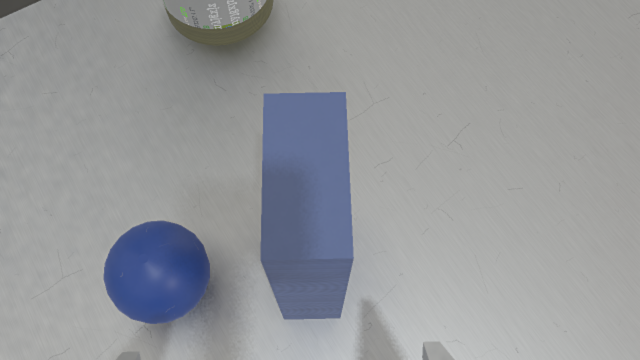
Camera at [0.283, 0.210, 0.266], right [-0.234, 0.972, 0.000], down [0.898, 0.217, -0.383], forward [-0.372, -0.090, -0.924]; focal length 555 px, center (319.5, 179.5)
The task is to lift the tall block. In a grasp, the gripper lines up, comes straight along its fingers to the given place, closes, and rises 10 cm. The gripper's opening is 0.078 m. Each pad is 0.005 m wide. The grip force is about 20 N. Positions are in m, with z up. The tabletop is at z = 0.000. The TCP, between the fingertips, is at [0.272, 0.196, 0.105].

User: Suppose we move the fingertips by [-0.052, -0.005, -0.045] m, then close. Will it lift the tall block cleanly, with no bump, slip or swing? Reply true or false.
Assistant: true

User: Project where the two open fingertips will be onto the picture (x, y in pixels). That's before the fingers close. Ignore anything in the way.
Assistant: [210, 229] and [411, 223]

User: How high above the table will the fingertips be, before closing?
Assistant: 0.060 m
